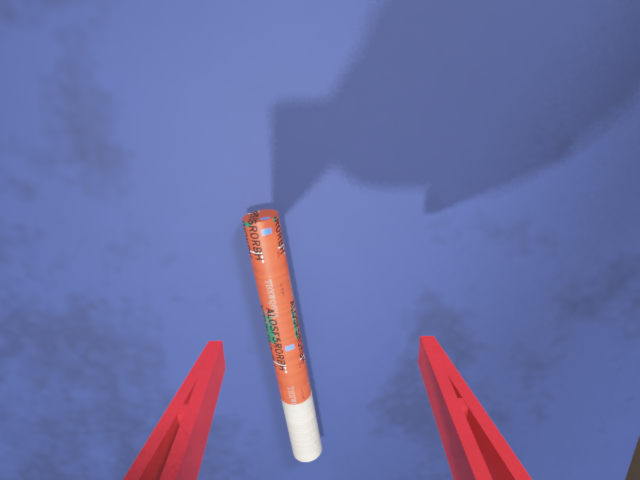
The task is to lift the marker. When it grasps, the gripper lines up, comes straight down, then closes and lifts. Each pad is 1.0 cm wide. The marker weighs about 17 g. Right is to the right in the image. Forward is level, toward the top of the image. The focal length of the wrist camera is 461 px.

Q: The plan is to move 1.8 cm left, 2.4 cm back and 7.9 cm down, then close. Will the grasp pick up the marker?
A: Yes.
